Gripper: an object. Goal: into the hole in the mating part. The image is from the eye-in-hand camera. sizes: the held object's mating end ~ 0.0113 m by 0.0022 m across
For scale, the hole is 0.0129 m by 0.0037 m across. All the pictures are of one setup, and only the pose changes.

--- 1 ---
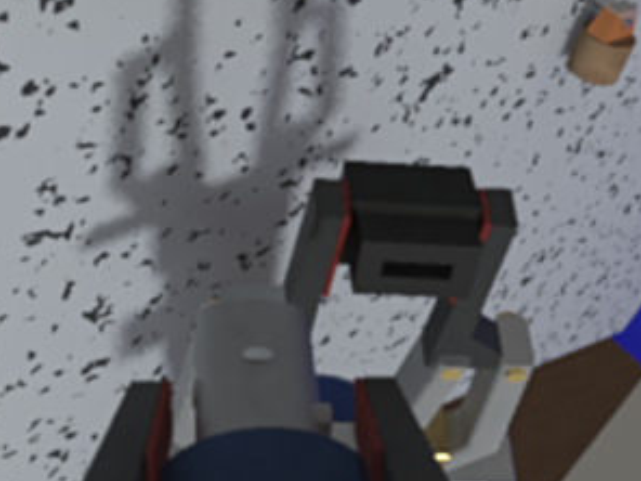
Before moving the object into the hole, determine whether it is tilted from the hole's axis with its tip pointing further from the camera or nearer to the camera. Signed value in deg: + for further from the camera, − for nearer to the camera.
-0.6
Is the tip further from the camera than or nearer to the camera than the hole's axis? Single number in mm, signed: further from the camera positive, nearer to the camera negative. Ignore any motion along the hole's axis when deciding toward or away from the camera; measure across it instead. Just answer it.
-8

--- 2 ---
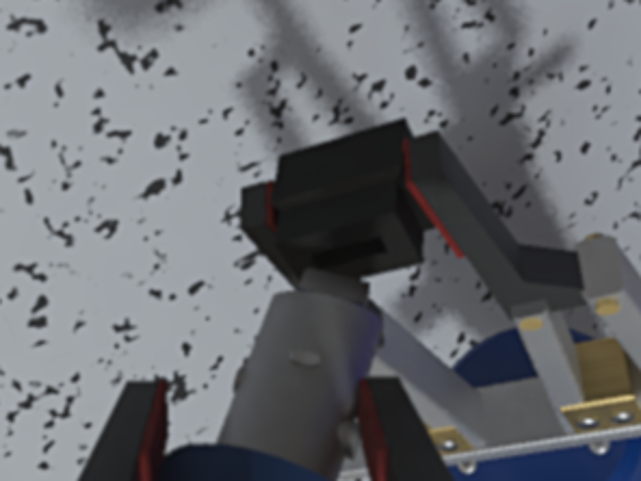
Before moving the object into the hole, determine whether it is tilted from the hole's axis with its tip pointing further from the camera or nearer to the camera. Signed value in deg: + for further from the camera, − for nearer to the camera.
-6.2
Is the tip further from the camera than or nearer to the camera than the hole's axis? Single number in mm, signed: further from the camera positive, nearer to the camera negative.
2

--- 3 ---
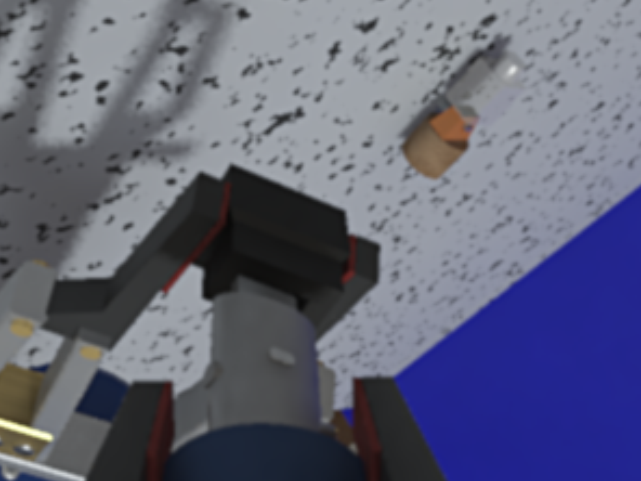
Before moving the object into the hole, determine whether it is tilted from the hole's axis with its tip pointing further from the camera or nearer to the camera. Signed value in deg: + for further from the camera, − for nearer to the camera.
-0.1
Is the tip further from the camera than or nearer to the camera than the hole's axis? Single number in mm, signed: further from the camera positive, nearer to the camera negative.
-3

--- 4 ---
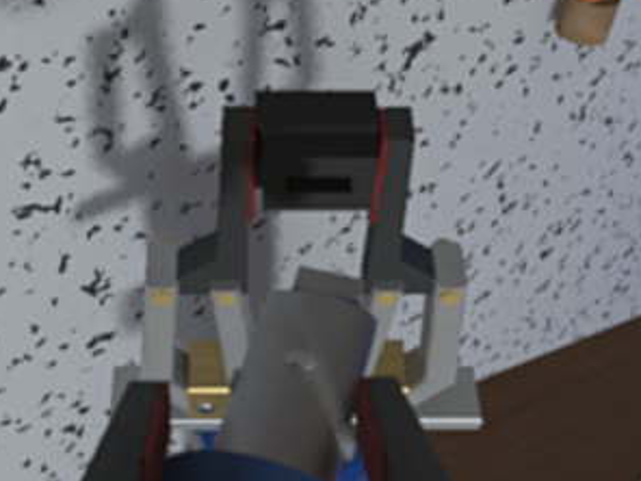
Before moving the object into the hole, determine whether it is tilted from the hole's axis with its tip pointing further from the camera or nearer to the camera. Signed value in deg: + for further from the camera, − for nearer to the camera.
-11.5
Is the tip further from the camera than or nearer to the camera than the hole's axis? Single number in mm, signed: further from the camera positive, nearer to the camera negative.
-3

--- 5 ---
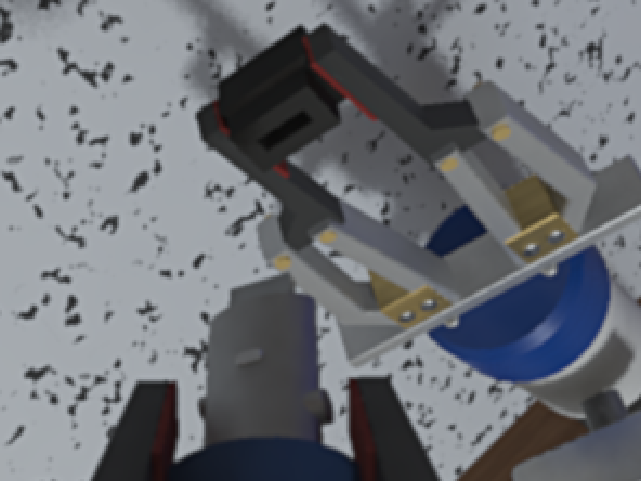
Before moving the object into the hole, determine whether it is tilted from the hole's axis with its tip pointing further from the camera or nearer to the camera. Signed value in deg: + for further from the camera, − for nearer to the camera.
-1.6
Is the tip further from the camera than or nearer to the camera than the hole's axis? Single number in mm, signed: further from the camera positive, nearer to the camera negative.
-11

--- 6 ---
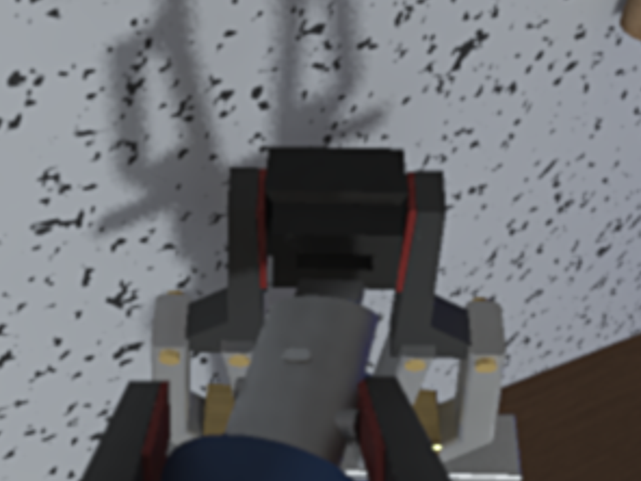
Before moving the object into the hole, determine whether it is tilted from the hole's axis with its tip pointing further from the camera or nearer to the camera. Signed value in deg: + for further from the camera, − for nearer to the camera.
-3.5
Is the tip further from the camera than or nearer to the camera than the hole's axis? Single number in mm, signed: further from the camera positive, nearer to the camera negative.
2
